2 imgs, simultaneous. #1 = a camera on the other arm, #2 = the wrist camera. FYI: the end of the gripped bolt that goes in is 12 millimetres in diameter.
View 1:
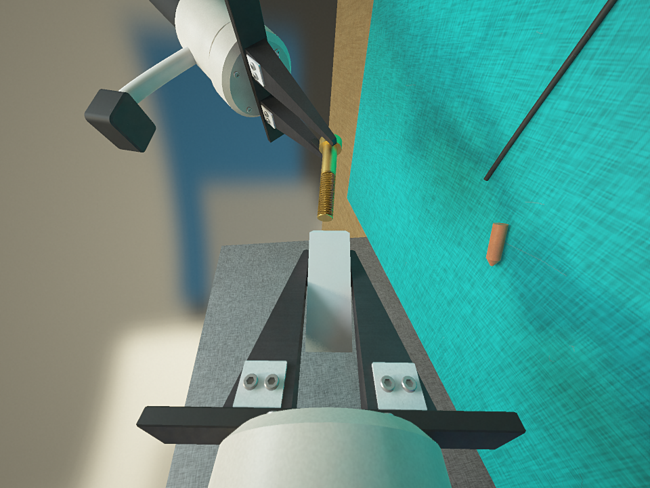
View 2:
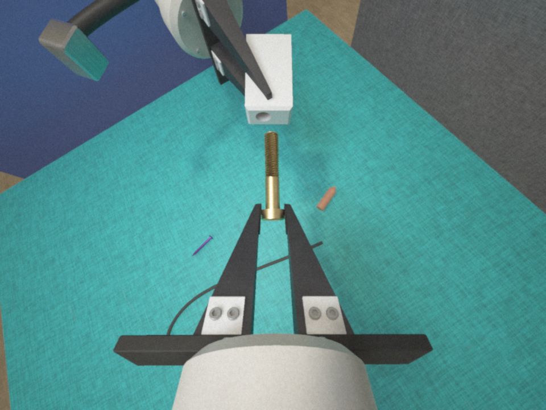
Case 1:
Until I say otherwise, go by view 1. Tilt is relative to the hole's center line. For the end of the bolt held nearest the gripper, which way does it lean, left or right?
right
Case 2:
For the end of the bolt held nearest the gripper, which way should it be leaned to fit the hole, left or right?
left
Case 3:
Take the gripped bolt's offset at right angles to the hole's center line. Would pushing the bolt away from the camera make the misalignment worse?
Yes
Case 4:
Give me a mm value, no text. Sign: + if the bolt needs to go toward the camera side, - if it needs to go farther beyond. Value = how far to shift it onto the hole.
6.7
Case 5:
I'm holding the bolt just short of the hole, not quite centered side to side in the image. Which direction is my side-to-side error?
Leftward.
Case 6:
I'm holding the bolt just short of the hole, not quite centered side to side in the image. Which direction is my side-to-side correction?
Rightward.
